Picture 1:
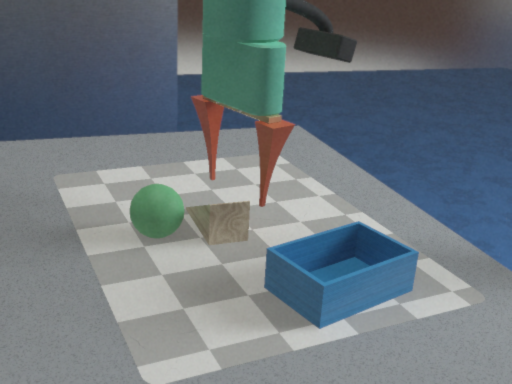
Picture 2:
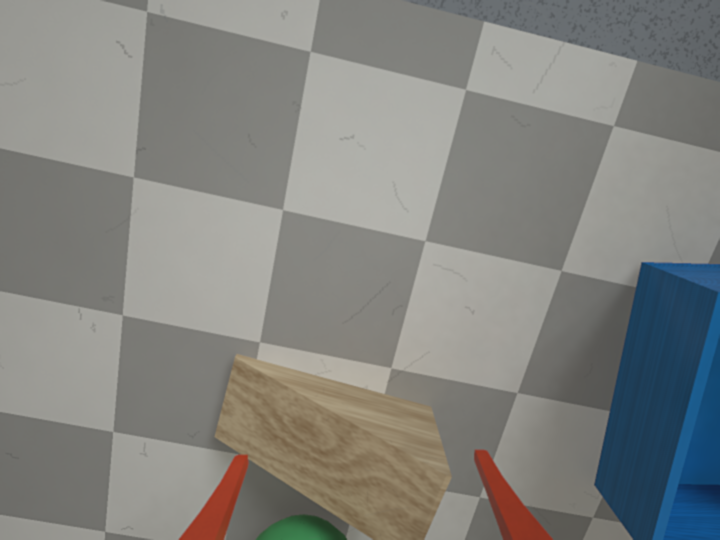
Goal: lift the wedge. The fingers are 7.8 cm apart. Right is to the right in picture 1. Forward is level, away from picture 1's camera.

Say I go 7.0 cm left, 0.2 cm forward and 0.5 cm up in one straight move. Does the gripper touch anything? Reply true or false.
true
